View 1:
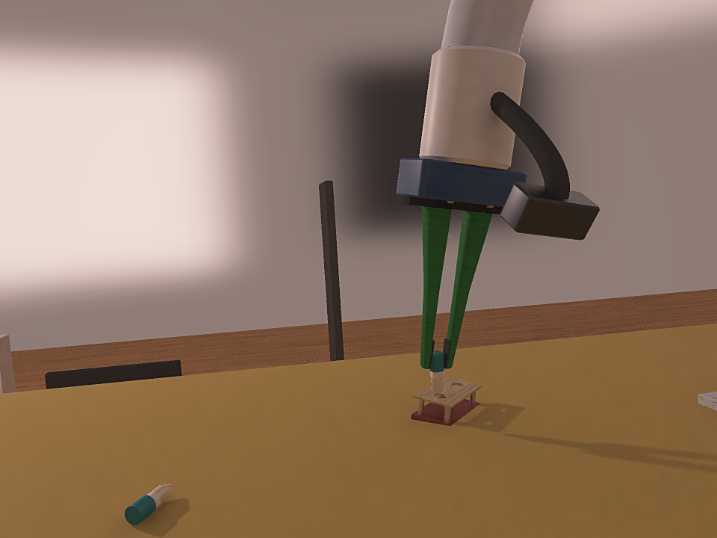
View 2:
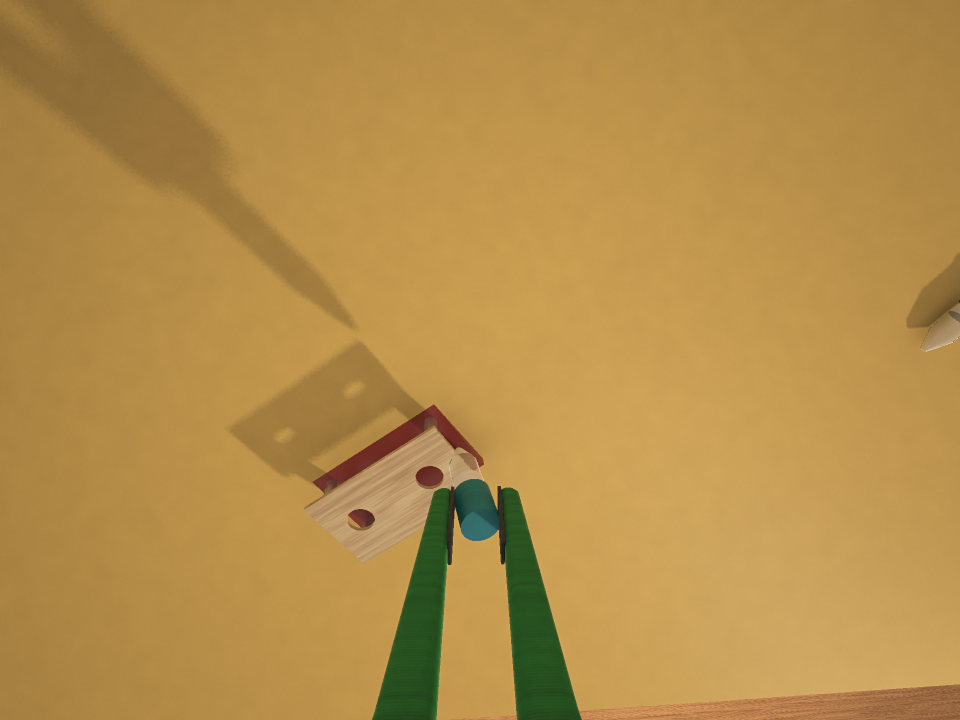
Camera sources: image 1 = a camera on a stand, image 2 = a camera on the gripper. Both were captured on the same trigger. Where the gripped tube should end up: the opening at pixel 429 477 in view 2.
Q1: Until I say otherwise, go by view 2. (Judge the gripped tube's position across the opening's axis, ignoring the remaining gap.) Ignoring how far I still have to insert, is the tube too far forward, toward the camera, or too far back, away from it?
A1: It's too far forward.
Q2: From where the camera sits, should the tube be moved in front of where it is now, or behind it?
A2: behind
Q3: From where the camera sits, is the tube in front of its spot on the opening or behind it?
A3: in front
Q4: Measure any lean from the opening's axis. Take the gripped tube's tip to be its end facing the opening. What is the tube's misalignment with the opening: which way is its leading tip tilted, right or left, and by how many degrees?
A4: Left, 7 degrees
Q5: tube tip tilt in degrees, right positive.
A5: -7
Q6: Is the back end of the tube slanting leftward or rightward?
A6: It slants rightward.
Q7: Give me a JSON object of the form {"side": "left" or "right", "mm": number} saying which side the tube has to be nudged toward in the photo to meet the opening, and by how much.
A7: {"side": "left", "mm": 10.9}
